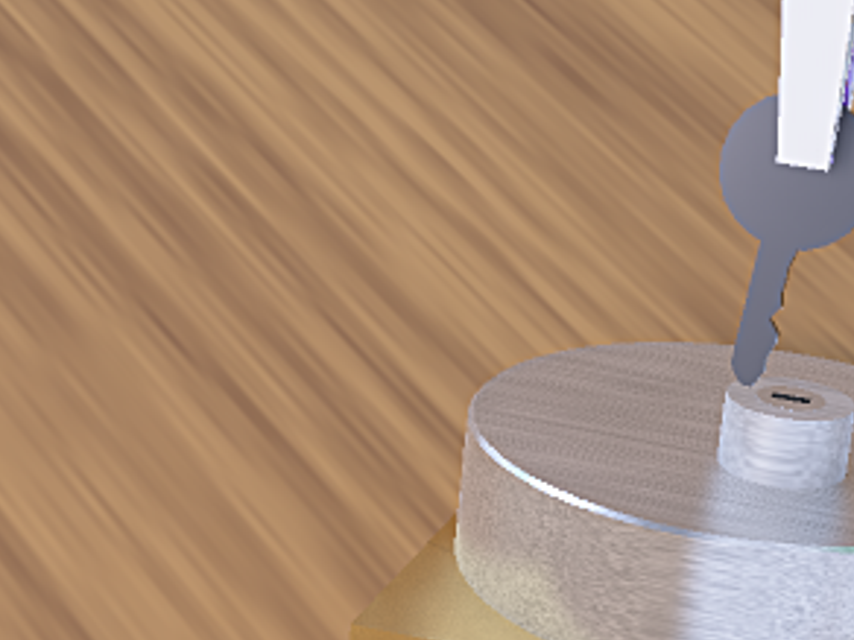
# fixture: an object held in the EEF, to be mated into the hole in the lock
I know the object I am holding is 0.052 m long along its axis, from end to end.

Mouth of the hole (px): (791, 398)
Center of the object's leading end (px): (746, 384)
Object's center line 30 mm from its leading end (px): (787, 217)
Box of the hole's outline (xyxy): [770, 392, 811, 404]
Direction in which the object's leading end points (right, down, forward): [-0.24, 0.96, 0.13]
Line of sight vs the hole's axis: 72°
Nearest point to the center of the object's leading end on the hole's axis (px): (796, 359)
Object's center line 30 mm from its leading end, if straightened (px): (769, 217)
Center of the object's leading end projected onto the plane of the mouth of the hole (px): (741, 425)

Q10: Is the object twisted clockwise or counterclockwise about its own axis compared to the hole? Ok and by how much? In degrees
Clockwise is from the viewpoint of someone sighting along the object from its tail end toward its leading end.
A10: Unclear from this view: somewhere between 12° clockwise and 23° counterclockwise. I'd look again from closer, or from another side.

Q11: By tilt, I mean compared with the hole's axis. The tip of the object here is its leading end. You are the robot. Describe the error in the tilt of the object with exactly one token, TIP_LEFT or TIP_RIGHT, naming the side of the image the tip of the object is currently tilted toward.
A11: TIP_LEFT

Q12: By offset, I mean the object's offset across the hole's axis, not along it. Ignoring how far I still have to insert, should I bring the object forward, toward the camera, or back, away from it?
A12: I should bring it back.

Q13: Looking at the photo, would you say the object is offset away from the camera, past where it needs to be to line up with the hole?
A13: No
